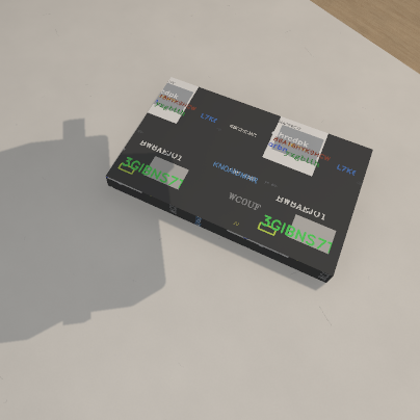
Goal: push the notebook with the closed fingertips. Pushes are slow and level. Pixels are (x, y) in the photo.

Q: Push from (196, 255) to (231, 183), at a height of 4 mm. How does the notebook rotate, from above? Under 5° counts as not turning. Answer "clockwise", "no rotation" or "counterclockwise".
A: no rotation
